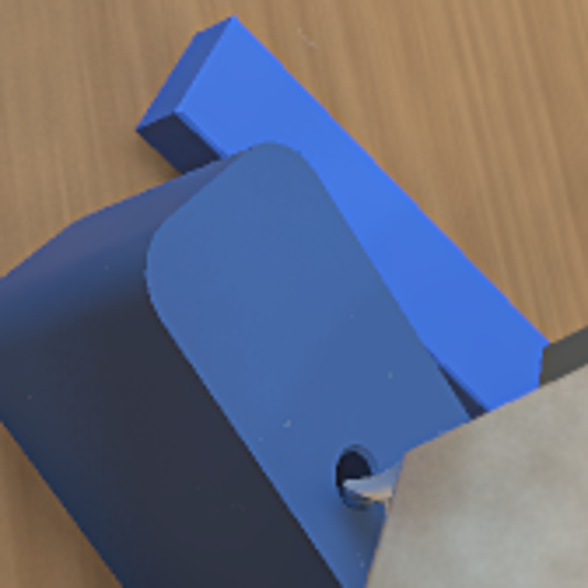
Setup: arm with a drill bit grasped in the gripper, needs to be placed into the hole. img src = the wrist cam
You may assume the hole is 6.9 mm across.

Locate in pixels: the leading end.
(361, 492)

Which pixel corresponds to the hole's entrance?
(358, 477)

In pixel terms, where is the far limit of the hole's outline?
(376, 473)

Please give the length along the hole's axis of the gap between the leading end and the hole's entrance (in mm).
2.1

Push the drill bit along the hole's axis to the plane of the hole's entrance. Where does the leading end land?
(349, 494)

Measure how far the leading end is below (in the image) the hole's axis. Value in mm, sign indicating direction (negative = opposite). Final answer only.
1.8

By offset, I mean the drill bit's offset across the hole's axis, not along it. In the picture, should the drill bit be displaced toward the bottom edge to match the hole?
No

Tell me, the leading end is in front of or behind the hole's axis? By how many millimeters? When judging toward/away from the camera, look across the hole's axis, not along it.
2.0 mm in front

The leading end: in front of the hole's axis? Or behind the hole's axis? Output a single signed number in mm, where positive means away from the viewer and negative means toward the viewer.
-2.0
